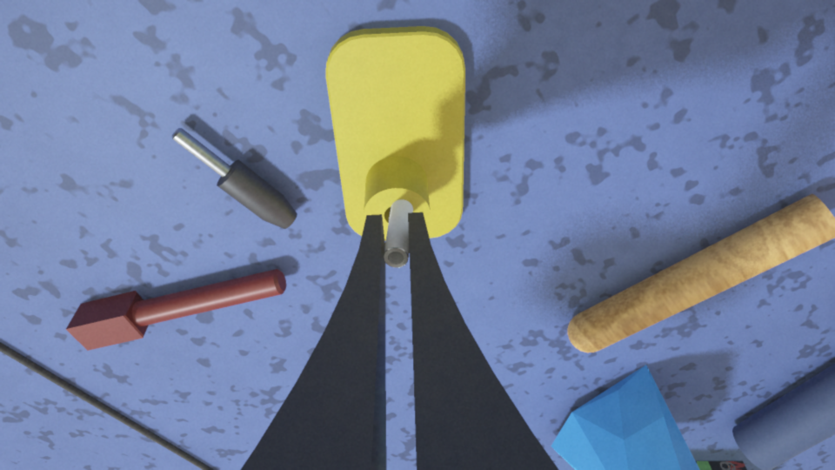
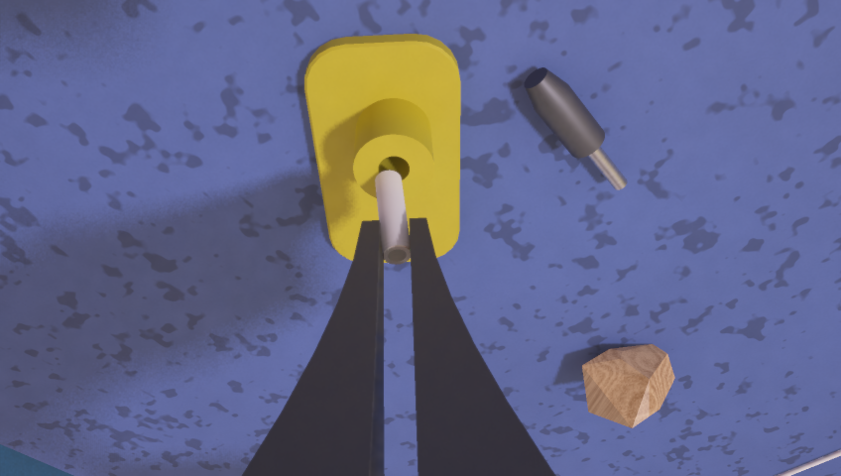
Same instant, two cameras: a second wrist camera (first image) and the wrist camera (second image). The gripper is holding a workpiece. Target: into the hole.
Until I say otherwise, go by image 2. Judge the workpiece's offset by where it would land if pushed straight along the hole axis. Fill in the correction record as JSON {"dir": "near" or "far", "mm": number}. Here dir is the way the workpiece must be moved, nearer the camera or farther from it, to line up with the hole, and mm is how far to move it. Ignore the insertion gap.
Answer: {"dir": "near", "mm": 2.6}
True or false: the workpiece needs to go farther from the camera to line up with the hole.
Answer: False
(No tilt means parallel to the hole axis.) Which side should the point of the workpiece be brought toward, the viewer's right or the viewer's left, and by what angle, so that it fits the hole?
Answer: The viewer's right, 4.6°
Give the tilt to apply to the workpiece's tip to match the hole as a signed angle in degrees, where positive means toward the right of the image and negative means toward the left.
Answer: +4.6°
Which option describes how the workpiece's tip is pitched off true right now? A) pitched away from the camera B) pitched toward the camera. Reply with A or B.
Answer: B
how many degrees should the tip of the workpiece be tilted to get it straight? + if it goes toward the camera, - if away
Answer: -6.5°
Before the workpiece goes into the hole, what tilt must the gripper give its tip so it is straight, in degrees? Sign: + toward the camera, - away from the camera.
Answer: -6.5°
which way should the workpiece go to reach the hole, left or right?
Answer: right
